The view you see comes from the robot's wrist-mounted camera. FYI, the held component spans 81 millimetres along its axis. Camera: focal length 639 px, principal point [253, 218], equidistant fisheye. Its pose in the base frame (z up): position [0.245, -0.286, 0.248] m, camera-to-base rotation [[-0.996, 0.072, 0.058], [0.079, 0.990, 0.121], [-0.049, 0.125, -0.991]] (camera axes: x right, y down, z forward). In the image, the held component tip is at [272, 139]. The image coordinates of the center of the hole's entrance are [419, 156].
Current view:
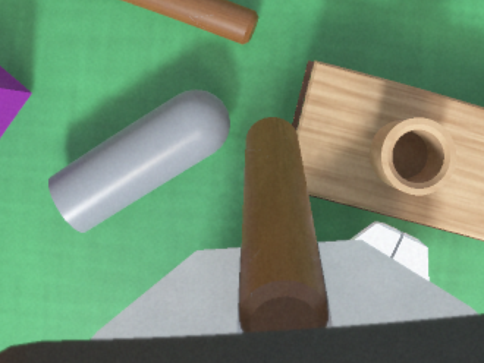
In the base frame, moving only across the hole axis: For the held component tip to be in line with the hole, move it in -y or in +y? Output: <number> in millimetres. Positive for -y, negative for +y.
-8
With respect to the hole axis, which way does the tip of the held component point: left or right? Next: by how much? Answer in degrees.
2° left
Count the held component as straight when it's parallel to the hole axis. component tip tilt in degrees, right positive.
-2
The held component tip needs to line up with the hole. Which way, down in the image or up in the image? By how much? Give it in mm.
5 mm down
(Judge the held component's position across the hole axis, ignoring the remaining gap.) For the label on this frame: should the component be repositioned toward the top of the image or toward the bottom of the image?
Bottom
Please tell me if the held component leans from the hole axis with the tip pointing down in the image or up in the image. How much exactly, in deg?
20° up
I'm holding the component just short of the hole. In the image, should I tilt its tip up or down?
Down
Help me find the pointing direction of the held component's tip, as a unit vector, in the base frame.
[0.02, -0.34, -0.94]
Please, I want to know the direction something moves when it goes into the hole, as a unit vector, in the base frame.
[0.00, 0.00, -1.00]
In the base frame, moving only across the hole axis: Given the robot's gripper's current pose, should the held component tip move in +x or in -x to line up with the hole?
-x
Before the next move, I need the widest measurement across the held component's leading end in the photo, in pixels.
39
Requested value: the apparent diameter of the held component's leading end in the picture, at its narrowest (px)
36
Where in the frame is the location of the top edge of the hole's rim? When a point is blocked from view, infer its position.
[419, 129]
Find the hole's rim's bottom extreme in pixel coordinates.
[418, 183]
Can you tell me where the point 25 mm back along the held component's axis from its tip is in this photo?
[274, 177]
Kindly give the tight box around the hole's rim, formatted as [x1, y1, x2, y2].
[393, 129, 445, 183]
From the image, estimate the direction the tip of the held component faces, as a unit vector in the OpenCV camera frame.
[0.00, -0.46, 0.89]
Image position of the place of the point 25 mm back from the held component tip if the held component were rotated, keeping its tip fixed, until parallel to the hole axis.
[269, 140]
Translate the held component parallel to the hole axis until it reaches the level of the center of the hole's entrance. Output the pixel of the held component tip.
[273, 139]
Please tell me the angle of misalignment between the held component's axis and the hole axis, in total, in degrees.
20
